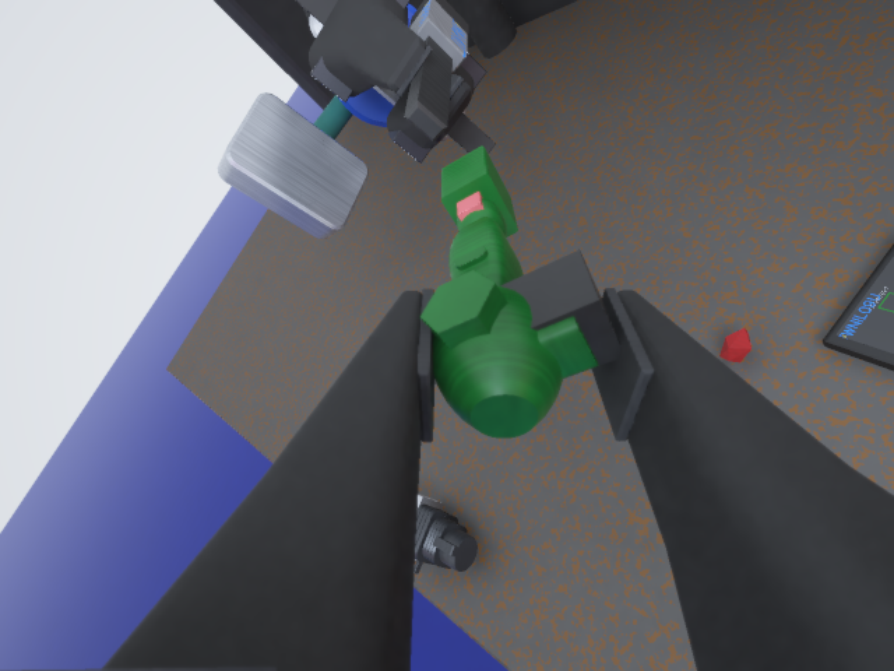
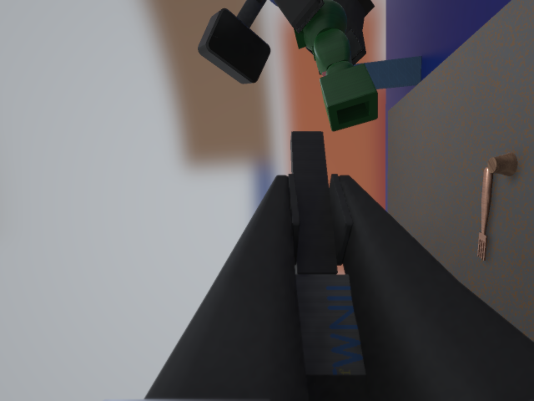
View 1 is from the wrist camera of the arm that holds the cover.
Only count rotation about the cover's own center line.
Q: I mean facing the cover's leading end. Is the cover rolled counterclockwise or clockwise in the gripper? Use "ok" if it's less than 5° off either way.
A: clockwise
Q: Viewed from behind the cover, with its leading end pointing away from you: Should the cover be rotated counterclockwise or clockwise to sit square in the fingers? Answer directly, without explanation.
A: clockwise
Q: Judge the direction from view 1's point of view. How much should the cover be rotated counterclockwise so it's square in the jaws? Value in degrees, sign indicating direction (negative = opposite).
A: -30
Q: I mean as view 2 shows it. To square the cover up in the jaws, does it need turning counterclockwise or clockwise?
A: counterclockwise
